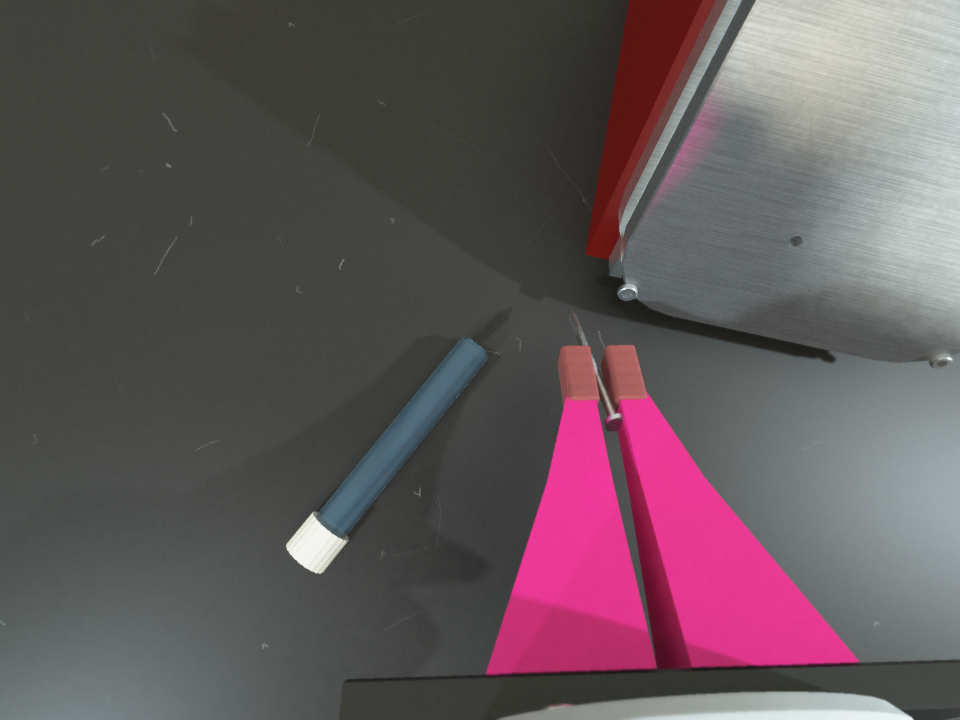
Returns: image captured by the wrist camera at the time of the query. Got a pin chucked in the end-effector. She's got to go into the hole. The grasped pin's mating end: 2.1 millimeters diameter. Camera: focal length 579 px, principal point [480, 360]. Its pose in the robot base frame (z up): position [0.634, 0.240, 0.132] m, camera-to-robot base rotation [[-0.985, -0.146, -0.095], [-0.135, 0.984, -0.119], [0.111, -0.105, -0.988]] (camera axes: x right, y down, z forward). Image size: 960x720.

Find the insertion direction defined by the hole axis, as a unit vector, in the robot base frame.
[-0.05, -0.86, -0.50]

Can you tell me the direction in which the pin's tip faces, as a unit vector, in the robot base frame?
[0.19, -0.76, -0.63]

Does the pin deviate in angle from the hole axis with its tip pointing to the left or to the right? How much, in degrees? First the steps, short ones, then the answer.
Tip at [568, 308]
30 mm back along its center line: [606, 400]
If it were straight, that would be at [566, 412]
The difference has a component of 40.7 px to the right
At about 4.74 px/mm, that's 40.7 / 4.74 = 8.6 mm
Its rear end leans asin(8.6 / 30) = 17° that way, so its tip points to the left
Answer: left, 17°

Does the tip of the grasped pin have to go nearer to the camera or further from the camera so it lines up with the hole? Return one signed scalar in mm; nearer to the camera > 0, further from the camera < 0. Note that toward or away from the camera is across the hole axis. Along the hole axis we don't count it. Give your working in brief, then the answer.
Tip at [568, 308], hole at [796, 241]
Gap along the axis ≈ 2.1 mm
Pushed straight in, it lands at [569, 302]
Its miss has a component of 22.3 px further from the camera
Scale that way ≈ 3.12 px/mm
Offset = 22.3 / 3.12 = 7.1 mm
Answer: +7.1

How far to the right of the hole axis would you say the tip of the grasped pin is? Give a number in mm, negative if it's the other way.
-49.9

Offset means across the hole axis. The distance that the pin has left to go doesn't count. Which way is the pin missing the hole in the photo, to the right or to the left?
It's missing it to the left.

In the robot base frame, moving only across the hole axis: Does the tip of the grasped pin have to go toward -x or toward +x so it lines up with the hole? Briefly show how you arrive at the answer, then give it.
Move to the right ≈ 49.9 mm, along [-0.87, -0.21, 0.44]
Move further from the camera ≈ -7.1 mm, along [-0.49, 0.46, -0.74]
x: 49.9 × -0.87 + -7.1 × -0.49 = -39.9 mm
Answer: -x

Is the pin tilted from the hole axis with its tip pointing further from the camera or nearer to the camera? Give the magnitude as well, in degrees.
further, 2°
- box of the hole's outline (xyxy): [788, 236, 803, 246]
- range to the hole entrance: 14.0 cm
